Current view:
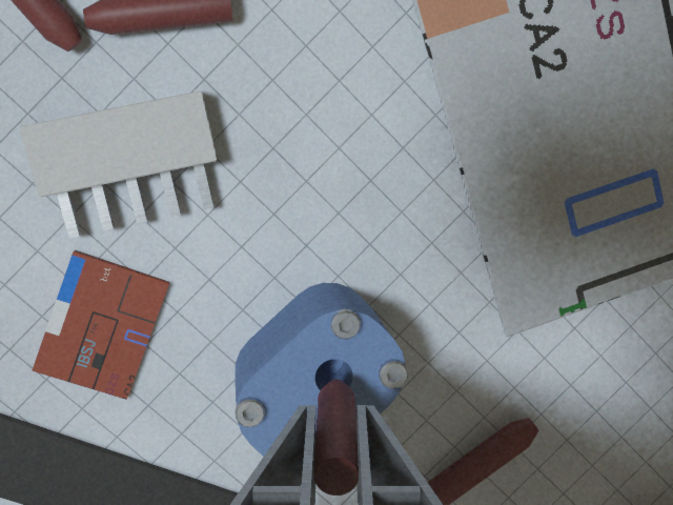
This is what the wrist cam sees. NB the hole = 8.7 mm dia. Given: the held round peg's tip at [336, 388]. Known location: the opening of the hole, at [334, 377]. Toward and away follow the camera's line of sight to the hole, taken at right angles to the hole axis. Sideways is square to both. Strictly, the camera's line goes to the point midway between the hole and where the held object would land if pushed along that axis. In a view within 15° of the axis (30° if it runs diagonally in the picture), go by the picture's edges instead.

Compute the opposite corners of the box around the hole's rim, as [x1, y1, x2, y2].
[315, 359, 352, 395]
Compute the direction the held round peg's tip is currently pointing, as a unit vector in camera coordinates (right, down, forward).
[0.00, -0.32, 0.95]
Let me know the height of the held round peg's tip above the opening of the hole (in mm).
4.4 mm
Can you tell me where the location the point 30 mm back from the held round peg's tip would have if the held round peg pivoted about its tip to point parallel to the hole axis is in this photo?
[359, 447]
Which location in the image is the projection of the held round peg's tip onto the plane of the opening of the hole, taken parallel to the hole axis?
[333, 381]
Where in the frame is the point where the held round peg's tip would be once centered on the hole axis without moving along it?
[336, 384]
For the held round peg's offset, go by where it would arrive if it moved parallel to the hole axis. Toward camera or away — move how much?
0.8 mm toward the camera.
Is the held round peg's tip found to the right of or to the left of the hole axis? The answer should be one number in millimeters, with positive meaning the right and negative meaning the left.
-0.4
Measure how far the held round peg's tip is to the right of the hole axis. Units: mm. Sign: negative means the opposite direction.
-0.4
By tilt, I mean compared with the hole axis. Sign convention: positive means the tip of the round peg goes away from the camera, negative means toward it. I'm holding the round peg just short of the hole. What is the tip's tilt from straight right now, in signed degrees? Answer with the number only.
-5
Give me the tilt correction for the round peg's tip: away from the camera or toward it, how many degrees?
Away from the camera, 5°
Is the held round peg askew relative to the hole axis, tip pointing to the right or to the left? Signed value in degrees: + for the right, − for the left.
10
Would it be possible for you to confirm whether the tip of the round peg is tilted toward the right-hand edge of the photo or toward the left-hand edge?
It is tilted toward the right-hand edge.
